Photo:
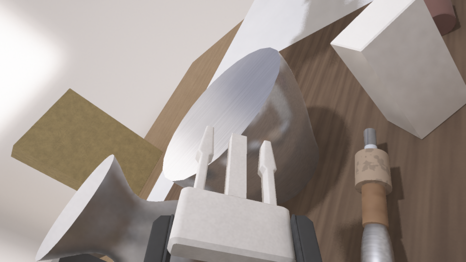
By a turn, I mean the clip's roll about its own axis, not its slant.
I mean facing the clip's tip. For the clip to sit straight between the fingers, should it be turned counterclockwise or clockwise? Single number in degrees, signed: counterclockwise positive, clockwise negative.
-16
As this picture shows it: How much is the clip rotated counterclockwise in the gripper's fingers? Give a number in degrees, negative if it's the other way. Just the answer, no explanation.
-16
